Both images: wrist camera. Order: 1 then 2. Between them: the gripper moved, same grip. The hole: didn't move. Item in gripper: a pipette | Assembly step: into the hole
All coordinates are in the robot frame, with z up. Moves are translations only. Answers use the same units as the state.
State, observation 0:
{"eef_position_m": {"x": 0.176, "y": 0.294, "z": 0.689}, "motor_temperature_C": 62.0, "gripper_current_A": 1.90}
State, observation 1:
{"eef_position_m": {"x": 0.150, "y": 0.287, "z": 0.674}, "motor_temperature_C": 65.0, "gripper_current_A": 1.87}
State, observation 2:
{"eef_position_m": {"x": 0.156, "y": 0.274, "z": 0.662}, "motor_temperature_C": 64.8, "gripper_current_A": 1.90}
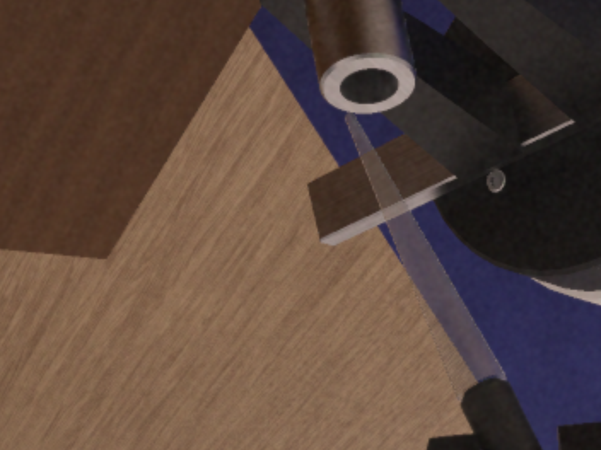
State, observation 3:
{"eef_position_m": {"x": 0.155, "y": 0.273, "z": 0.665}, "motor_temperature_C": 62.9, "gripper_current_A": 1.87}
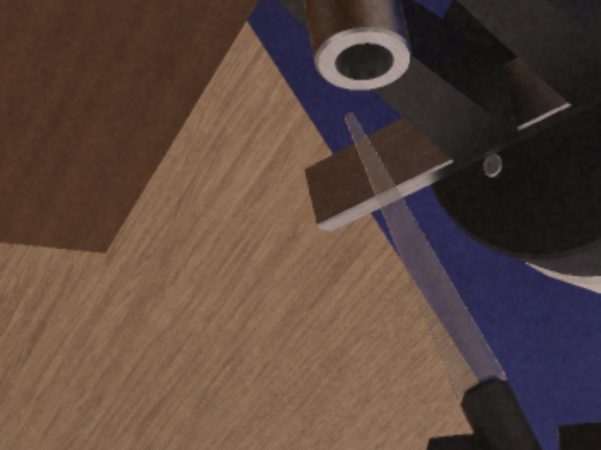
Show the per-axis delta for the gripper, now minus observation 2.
{"x": -0.001, "y": -0.001, "z": 0.003}

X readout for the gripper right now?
0.155 m
